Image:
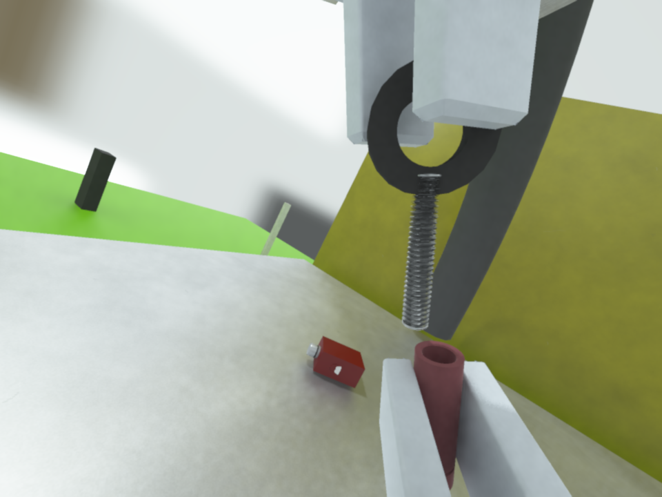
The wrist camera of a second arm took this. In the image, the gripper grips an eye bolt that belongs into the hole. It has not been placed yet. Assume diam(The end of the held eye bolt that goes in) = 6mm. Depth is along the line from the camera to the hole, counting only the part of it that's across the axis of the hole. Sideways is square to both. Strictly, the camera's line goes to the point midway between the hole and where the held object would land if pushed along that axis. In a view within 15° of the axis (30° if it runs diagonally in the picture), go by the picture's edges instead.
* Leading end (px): [414, 323]
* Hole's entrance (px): [438, 352]
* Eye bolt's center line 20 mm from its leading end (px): [421, 237]
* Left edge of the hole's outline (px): [422, 349]
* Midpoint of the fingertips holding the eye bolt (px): [424, 135]
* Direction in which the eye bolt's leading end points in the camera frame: [-0.01, 0.98, 0.21]
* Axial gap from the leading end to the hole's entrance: 3.7 mm
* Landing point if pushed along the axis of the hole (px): [413, 338]
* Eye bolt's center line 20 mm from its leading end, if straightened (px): [419, 237]
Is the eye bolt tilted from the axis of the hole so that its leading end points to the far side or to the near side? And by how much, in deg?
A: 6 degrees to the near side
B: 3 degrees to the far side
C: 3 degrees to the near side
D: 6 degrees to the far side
B
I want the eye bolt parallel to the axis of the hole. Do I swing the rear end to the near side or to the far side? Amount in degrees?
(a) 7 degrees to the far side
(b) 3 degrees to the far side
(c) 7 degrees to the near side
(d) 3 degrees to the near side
b
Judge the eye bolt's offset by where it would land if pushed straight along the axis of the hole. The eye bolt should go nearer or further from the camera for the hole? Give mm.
Nearer, 4.1 mm.
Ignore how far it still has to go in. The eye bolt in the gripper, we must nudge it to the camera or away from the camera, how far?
To the camera, 4.1 mm.
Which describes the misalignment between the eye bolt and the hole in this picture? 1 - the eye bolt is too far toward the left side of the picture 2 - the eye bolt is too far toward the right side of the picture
1
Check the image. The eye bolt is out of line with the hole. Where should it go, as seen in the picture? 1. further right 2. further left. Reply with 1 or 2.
1
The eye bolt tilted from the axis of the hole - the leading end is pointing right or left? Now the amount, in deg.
Left, 1 degree
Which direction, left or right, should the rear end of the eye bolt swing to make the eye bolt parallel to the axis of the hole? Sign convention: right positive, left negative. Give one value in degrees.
-1
